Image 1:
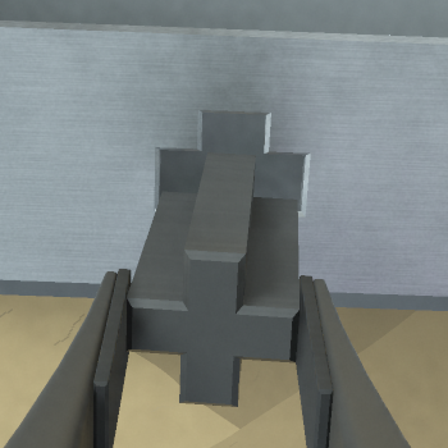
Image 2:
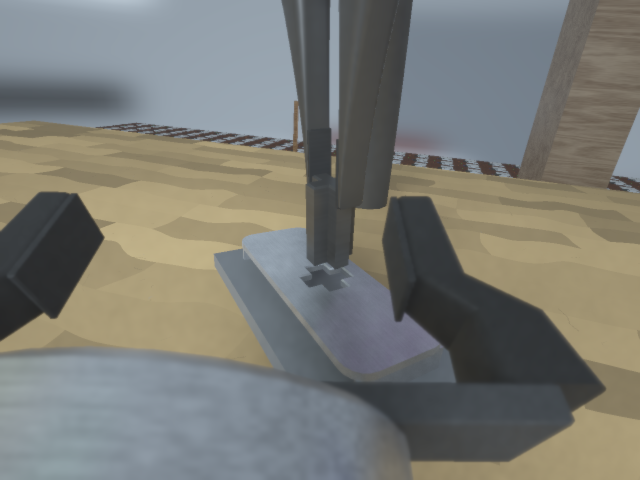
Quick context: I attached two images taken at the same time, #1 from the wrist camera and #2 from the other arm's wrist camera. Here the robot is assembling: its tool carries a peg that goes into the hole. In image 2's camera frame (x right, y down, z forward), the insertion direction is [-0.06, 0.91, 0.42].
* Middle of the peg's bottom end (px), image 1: [229, 215]
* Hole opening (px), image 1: [231, 182]
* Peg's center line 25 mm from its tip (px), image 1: [222, 261]
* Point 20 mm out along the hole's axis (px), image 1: [231, 222]
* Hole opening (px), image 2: [326, 275]
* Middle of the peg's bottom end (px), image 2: [329, 257]
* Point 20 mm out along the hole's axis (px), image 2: [328, 250]
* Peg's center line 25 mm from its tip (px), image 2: [330, 225]
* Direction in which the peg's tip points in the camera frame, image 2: [-0.01, 0.86, 0.50]
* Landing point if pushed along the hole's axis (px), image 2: [328, 275]
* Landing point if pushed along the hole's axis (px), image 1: [228, 187]
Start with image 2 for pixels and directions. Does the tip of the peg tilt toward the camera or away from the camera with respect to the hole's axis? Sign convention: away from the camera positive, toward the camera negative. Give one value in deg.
+6
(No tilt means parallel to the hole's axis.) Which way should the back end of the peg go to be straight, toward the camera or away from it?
Away from the camera, by 6°.
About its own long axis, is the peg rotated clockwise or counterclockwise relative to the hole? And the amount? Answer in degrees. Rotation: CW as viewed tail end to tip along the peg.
0°
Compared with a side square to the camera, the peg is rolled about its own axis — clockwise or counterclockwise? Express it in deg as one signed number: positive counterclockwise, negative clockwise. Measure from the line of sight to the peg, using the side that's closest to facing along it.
+32
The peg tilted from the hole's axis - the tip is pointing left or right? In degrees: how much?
Right, 2°
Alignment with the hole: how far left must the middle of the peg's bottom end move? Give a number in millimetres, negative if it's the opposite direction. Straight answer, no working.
+1.4
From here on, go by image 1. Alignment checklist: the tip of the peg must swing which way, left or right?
left
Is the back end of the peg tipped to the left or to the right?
left
